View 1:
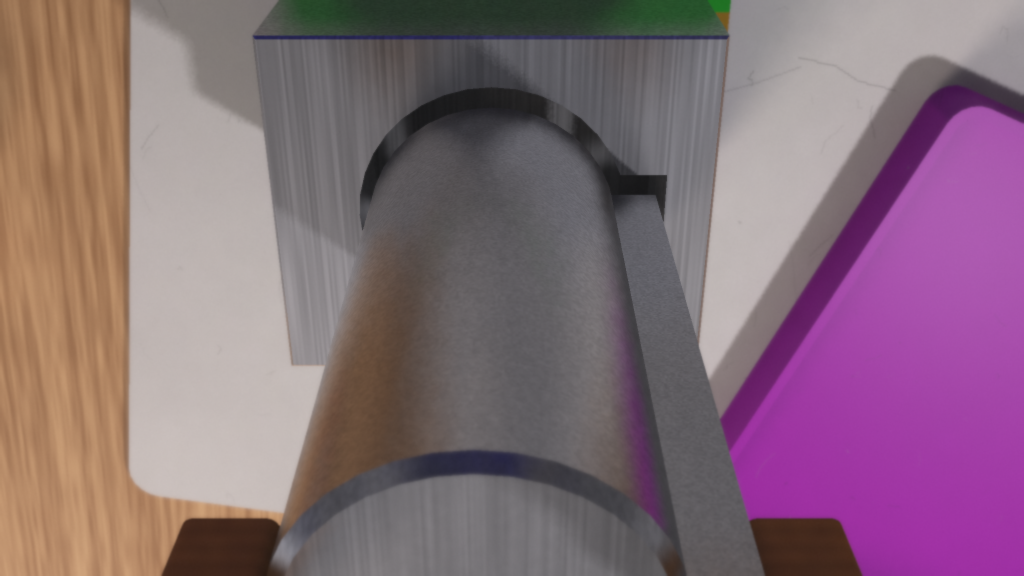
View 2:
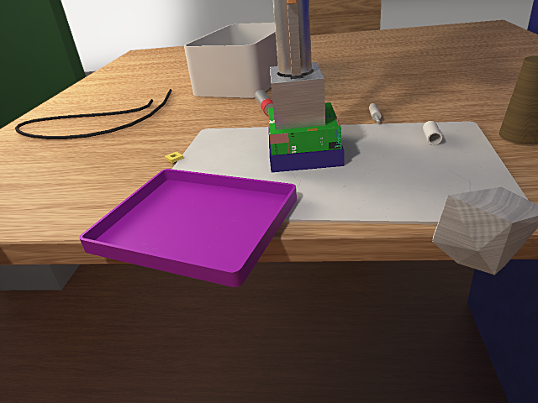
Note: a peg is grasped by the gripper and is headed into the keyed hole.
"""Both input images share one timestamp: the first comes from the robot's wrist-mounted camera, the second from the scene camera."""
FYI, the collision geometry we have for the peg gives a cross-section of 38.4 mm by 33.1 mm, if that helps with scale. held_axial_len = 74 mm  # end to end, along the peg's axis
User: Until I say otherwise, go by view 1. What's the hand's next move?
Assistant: It's lined up and straight, so push it straight in.
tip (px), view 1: [492, 220]
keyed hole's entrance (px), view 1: [492, 215]
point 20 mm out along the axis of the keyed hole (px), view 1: [490, 285]
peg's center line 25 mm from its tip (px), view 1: [489, 312]
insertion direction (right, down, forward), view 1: [0.00, -0.49, 0.87]
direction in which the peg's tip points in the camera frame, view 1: [0.00, -0.48, 0.88]
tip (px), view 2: [295, 70]
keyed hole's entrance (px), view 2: [295, 72]
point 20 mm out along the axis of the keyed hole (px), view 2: [294, 51]
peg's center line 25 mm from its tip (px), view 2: [293, 44]
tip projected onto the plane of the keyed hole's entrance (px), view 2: [295, 72]
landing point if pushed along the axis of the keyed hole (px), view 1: [492, 216]
